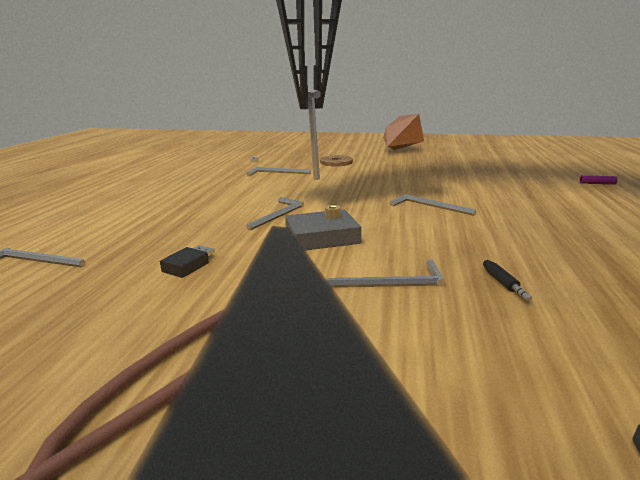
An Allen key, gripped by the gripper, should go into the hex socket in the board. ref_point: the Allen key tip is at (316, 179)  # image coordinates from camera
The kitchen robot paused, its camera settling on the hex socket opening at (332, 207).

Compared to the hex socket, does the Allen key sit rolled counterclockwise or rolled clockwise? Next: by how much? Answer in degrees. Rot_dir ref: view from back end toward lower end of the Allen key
Unclear from this view: somewhere between 41.0° clockwise and 26.0° counterclockwise. A closer look or another angle would help.

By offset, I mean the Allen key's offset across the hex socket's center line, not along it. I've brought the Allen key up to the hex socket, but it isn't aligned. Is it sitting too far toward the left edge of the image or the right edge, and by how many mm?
The left edge, 12.1 mm

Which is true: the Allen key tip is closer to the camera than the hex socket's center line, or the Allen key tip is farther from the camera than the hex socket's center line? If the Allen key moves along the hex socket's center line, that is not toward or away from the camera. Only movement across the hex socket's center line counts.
Farther

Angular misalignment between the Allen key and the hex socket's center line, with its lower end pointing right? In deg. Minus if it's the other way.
3.0

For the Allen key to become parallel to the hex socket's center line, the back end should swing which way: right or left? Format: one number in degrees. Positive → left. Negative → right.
-3.0

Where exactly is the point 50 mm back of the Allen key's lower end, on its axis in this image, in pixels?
(312, 116)

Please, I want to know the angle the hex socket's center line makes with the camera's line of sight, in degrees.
70.9°

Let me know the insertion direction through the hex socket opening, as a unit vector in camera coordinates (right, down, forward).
[0.02, 0.92, 0.39]

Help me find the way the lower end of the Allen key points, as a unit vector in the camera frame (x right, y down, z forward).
[0.07, 0.94, 0.34]

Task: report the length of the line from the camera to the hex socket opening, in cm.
31.7 cm

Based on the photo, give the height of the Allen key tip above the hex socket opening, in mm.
10.3 mm

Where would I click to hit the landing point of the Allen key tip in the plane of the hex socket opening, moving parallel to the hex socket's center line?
(316, 191)

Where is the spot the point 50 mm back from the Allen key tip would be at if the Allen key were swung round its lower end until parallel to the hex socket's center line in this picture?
(315, 116)
